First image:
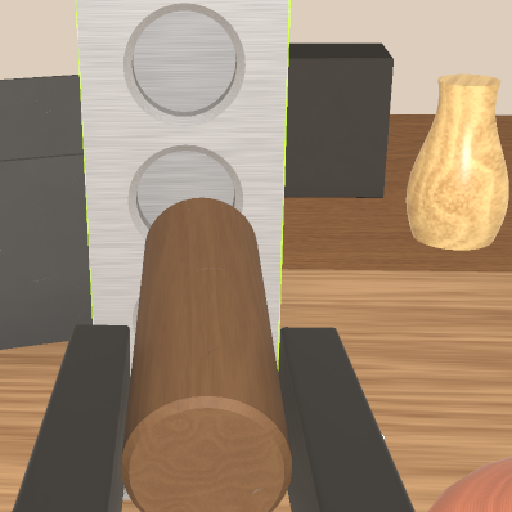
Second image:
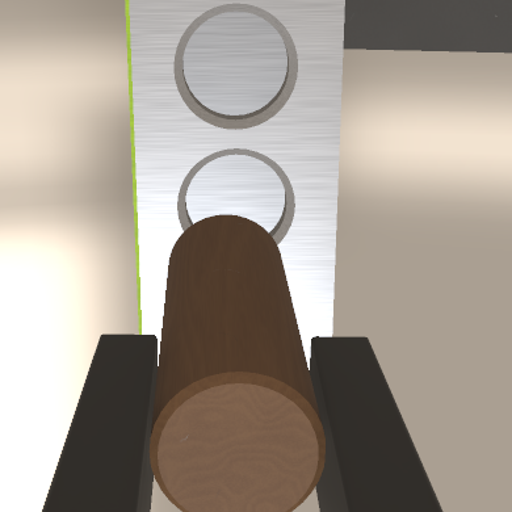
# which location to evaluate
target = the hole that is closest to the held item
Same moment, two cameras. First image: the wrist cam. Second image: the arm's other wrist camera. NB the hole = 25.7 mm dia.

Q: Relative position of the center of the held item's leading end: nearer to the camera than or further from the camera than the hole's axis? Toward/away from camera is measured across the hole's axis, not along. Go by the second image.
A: further
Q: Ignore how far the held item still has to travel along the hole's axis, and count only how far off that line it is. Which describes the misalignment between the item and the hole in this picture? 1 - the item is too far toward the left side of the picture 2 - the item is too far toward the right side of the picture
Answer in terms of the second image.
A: 1
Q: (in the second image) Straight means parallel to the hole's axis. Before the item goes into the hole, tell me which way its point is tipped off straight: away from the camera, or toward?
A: Away
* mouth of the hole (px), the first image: (185, 201)
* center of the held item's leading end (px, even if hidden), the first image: (201, 248)
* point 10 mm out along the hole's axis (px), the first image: (185, 214)
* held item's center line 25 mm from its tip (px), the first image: (202, 298)
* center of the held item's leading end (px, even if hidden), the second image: (225, 268)
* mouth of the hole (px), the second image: (236, 206)
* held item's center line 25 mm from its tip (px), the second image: (228, 308)
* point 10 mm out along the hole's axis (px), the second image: (237, 218)
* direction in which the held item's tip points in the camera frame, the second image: [0.00, -0.35, 0.94]
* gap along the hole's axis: 39.7 mm
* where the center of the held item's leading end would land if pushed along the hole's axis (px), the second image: (222, 214)
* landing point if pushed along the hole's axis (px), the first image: (198, 193)
